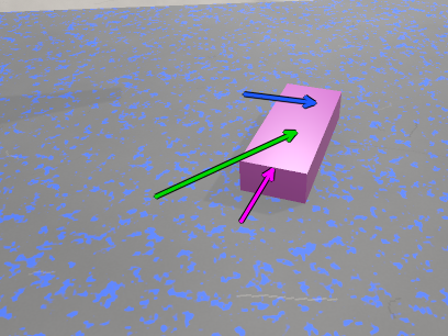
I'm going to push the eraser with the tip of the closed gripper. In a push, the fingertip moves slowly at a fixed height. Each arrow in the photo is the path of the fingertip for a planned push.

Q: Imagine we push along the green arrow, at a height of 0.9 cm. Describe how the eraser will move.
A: It slides, and turns counterclockwise by about 30° (seen from above).
